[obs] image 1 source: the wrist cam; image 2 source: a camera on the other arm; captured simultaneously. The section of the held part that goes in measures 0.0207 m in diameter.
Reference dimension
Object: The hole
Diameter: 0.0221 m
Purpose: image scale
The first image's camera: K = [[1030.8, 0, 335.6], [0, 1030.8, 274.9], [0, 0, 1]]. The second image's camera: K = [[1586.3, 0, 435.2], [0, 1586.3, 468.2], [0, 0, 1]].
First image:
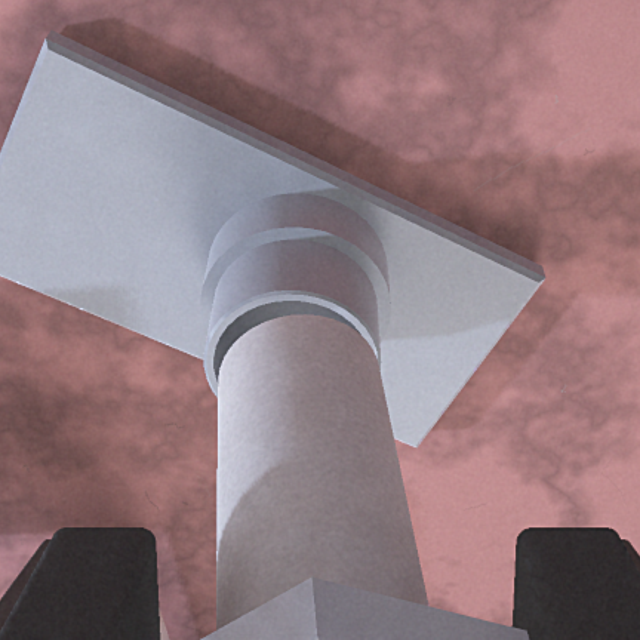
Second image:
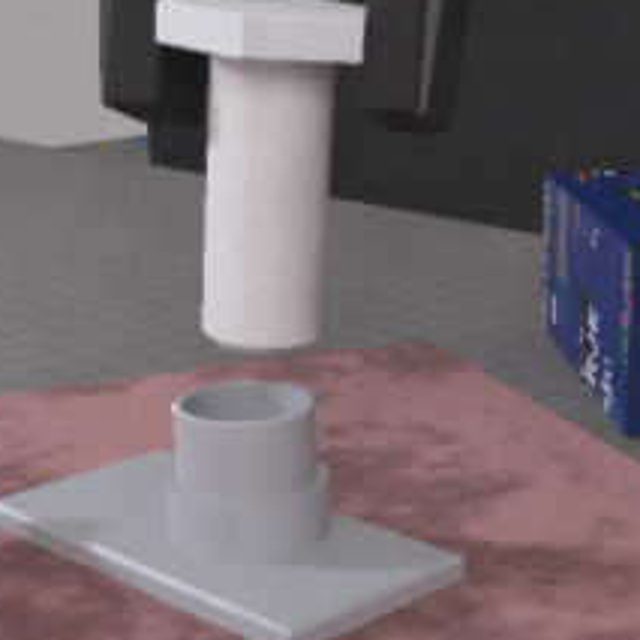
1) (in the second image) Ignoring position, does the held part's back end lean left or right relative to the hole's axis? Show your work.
Tip at [261, 340]
50 mm back along its center line: [273, 51]
If it were straight, that would be at [247, 49]
The difference has a component of 25.6 px right
At about 6.06 px/mm, that's 25.6 / 6.06 = 4.2 mm
Its back end leans asin(4.2 / 50) = 5° that way, so its tip points left
Answer: Right
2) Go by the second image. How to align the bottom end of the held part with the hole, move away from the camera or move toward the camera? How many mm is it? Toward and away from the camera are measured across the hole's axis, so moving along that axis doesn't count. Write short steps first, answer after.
The second image: tip at [261, 340], hole at [244, 401]
The first image: tip at [298, 371], hole at [292, 366]
Let g be the gap along the axis, d the offset away from the second image's camera, and s the offset to the right in the second image
s ≈ 3.5 mm
In the second image it looks 10.6 mm out along the axis: 0.95 g + 0.3 d = 10.6
In the first image it looks 0.7 mm out along the axis: 0.61 g - 0.72 d - 0.34 s = 0.7
Solving: g = 9.5 mm, d = 5.4 mm
Answer: Toward, 5.4 mm
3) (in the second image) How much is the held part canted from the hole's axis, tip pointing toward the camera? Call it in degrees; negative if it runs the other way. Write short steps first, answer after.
If it were straight, the held part would be seen about 75° from end-on
It's seen about 73° from end-on
Its back end leans 75 - 73 = 2° toward the camera, so its tip points away from the camera
Answer: -2
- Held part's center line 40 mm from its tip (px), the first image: [323, 624]
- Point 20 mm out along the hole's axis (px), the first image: [286, 464]
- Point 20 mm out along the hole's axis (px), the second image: [238, 290]
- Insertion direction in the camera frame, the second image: [0.01, 0.94, 0.34]
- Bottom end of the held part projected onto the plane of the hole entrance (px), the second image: [263, 391]
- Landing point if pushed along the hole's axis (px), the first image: [300, 329]
